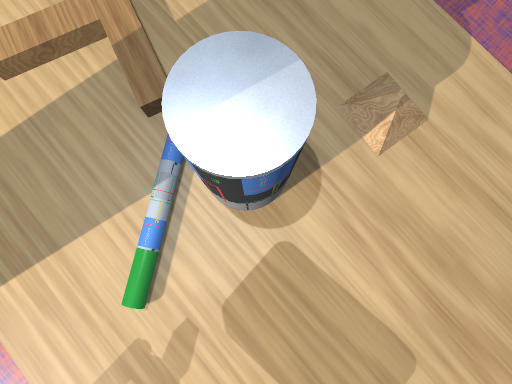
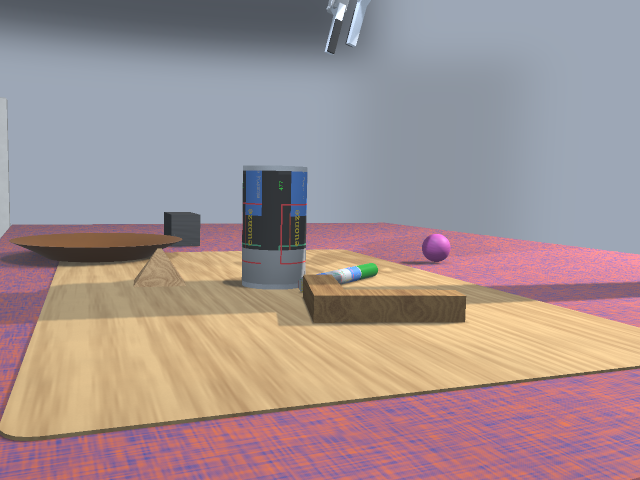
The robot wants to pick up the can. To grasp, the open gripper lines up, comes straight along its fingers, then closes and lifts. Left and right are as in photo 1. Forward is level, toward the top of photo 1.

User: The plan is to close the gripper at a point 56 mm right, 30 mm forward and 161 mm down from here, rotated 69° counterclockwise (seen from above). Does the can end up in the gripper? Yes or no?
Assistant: No
